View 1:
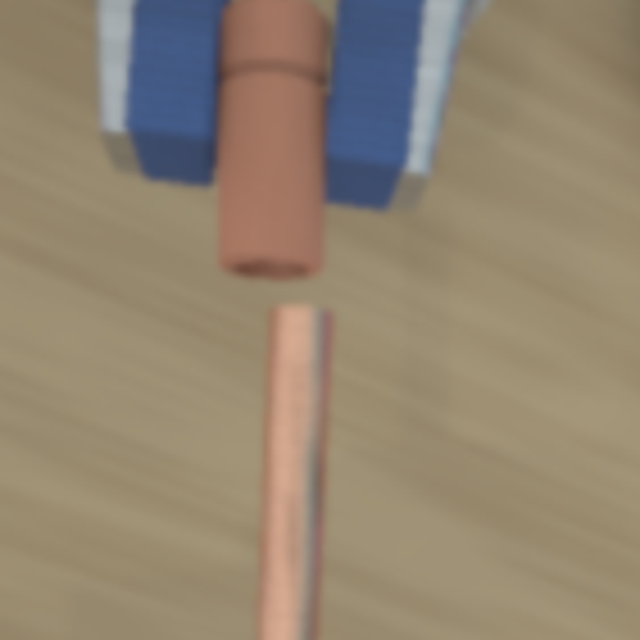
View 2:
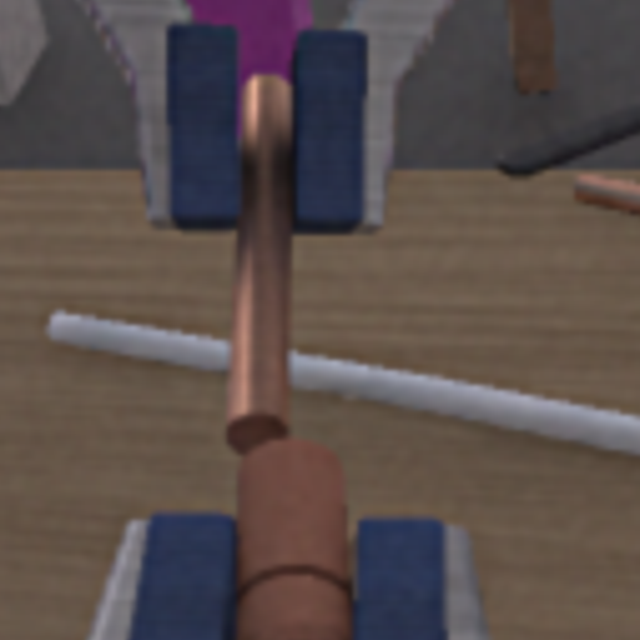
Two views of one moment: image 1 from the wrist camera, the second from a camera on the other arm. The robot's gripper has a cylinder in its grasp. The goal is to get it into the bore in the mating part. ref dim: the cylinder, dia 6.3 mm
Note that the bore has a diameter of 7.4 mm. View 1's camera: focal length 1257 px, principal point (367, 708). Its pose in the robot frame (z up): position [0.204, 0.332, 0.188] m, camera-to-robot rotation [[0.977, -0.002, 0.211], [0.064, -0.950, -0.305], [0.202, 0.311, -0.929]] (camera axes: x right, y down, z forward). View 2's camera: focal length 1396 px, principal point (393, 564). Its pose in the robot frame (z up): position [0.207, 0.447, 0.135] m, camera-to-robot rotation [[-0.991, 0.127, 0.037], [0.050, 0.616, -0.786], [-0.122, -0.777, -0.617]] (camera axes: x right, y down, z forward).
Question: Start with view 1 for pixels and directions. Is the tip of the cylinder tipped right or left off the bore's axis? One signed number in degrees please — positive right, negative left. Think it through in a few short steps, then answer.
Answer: Tip at (301, 311)
30 mm back along its center line: (288, 621)
If it were straight, that would be at (295, 622)
The difference has a component of 7.3 px left
At about 10.02 px/mm, that's 7.3 / 10.02 = 0.7 mm
Its rear end leans asin(0.7 / 30) = 1° that way, so its tip points right
So: 1

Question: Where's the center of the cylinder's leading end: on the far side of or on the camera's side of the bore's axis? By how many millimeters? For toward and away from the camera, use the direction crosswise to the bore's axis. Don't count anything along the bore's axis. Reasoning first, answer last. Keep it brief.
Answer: View 1: tip at (301, 311), bore at (270, 270)
View 2: tip at (258, 436), bore at (290, 474)
Let g be the gap along the axis, d the offset away from view 1's camera, and s the offset to the right in view 1
s ≈ 3.1 mm
In view 1 it looks 3.6 mm out along the axis: 0.98 g + 0.2 d = 3.6
In view 2 it looks 3.8 mm out along the axis: 0.7 g - 0.71 d = 3.8
Solving: g = 4.0 mm, d = -1.4 mm
So: 1.4 mm to the camera's side

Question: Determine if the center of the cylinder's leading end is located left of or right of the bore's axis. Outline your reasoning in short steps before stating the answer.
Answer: Tip at (301, 311), bore at (270, 270)
Gap along the axis ≈ 4.0 mm
Pushed straight in, it lands at (302, 268)
Its miss has a component of 31.8 px right
Scale that way ≈ 10.37 px/mm
Offset = 31.8 / 10.37 = 3.1 mm
So: right

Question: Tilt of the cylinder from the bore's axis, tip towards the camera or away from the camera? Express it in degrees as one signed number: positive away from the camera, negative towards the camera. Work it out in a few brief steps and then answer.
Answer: If it were straight, the cylinder would be seen about 80° from end-on
It's seen about 81° from end-on
Its rear end leans 81 - 80 = 1° away from the camera, so its tip points towards the camera
So: -1
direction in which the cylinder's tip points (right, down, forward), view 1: [0.05, -0.99, -0.15]
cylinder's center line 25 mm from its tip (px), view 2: (262, 284)
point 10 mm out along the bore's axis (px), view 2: (288, 405)
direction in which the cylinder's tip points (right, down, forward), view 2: [0.05, 0.73, -0.68]
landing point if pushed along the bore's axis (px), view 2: (258, 464)
